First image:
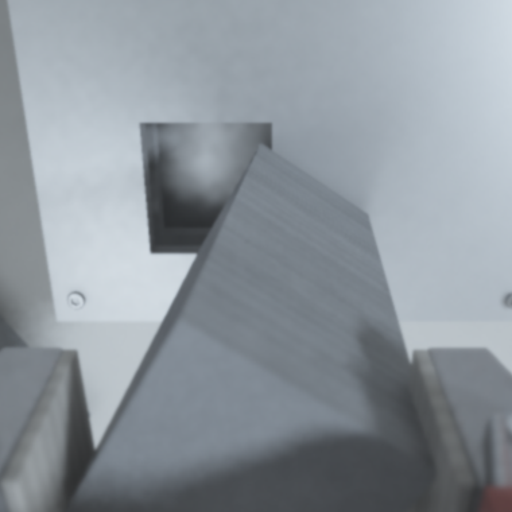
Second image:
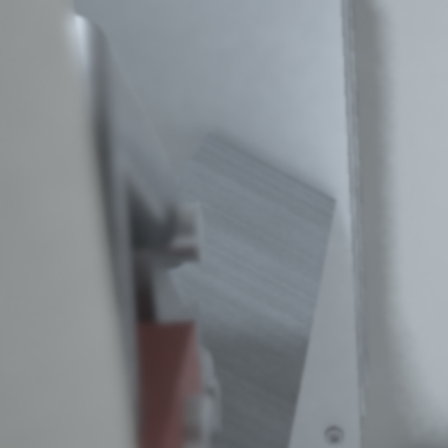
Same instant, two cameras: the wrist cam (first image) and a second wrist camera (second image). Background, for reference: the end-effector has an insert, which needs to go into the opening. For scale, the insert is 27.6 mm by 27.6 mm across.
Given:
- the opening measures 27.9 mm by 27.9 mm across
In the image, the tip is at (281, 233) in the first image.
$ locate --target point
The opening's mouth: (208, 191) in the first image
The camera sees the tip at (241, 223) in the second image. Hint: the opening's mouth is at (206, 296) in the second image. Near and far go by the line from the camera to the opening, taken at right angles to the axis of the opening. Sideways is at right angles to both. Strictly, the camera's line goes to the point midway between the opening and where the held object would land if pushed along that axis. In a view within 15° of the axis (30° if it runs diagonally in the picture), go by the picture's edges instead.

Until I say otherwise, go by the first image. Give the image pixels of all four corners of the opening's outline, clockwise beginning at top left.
(139, 122), (272, 122), (272, 254), (150, 254)
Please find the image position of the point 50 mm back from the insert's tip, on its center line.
(268, 312)
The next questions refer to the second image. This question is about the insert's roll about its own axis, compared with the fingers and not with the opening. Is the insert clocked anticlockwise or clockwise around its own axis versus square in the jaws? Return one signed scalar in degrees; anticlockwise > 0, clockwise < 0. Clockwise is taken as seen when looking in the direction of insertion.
-31.7
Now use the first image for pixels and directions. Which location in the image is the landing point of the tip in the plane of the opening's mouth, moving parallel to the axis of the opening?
(281, 232)
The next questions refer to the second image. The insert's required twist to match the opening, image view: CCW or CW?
CCW
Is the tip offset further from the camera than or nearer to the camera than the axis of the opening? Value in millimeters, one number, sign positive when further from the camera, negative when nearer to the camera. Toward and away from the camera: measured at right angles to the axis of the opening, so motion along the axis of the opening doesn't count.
-18.3
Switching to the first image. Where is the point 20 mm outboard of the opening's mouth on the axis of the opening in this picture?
(200, 212)
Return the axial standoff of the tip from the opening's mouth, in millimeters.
1.2 mm
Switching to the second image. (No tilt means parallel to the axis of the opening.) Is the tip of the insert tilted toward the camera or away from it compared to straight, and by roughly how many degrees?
Toward the camera, 2.7°
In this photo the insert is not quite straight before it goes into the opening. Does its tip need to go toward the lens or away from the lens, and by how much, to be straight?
Away from the lens, 2.7°
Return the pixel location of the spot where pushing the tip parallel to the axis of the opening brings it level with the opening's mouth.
(242, 221)
